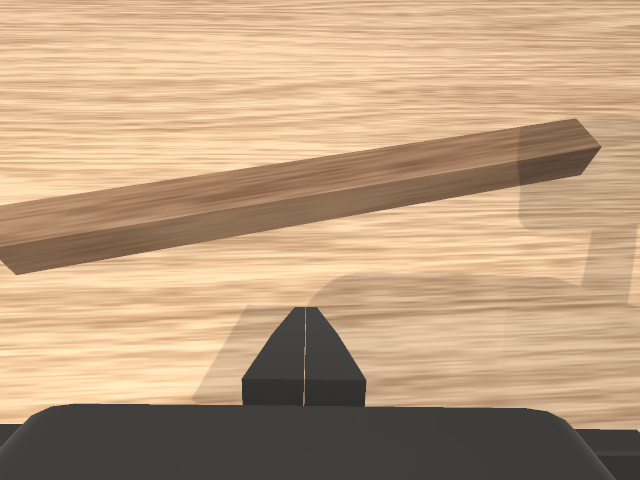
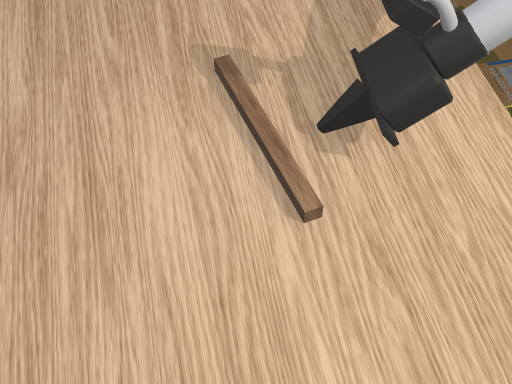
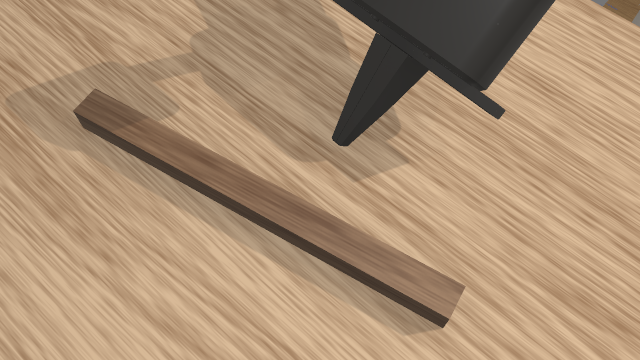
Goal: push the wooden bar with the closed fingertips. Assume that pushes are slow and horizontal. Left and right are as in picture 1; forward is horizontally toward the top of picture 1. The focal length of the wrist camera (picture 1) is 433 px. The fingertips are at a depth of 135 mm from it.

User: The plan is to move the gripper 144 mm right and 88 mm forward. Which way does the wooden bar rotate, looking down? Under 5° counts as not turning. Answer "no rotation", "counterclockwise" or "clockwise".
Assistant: no rotation
